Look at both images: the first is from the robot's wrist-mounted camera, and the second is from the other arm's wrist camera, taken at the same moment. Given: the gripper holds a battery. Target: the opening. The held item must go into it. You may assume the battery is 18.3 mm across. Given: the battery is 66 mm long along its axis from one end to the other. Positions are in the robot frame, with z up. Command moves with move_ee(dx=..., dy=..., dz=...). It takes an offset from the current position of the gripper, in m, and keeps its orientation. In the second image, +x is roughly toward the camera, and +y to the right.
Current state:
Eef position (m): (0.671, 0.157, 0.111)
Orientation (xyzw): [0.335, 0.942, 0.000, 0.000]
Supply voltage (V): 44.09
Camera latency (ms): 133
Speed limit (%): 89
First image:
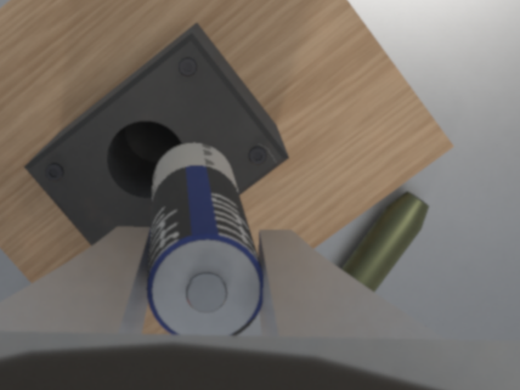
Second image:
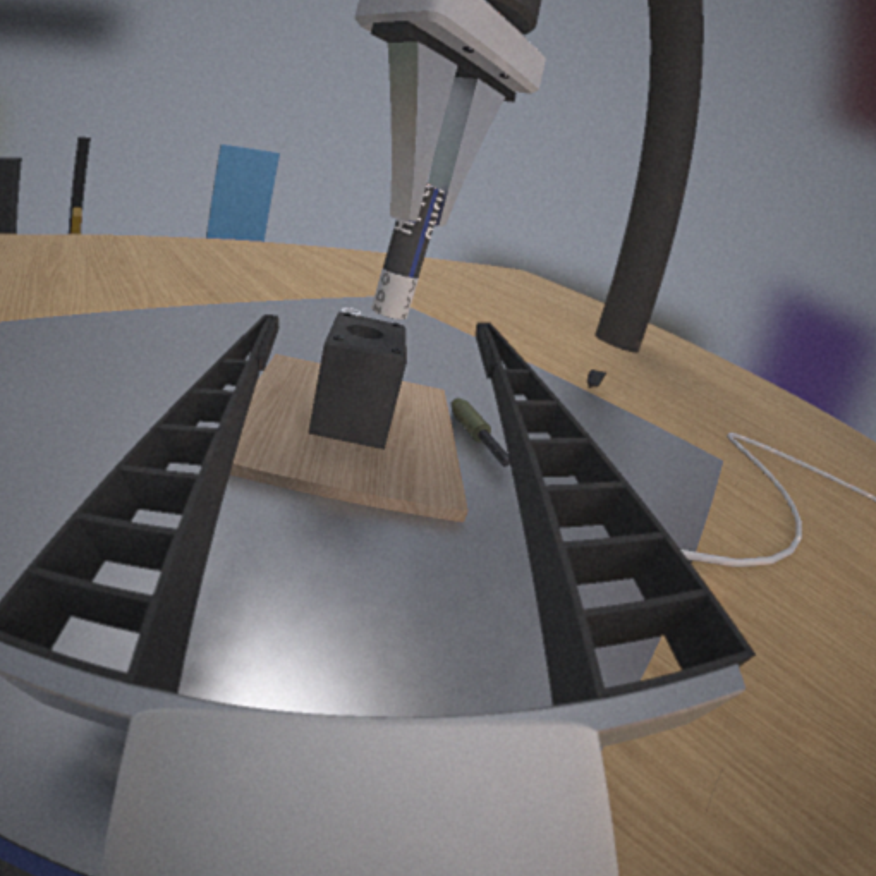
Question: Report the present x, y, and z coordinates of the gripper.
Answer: (0.671, 0.157, 0.111)
